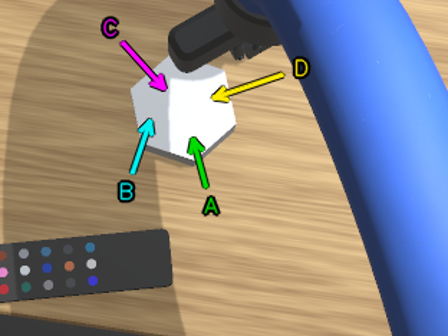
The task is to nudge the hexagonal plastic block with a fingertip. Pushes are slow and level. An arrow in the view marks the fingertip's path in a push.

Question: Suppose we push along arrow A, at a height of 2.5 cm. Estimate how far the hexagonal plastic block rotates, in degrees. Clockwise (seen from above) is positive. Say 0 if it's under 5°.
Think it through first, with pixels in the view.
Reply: The push goes from (205, 186) to (193, 139).
In the view, it goes mostly up.
The center of mass is at (183, 110).
The push's line passes through the center of mass.
Pushing up, through the center of mass, slides it with almost no turn.
Answer: 0
